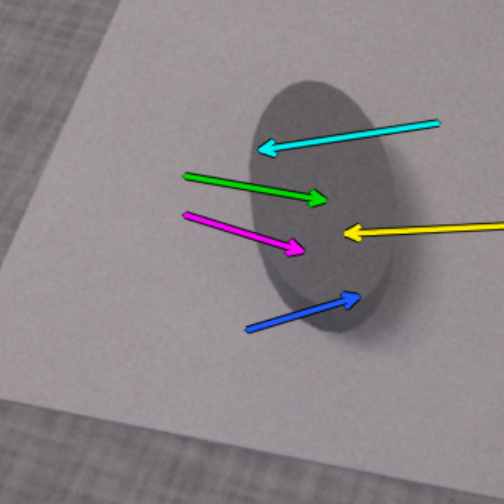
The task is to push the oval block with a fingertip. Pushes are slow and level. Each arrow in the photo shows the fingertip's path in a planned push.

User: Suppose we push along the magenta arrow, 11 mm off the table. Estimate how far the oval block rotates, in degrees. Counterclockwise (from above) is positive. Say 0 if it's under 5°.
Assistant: 18
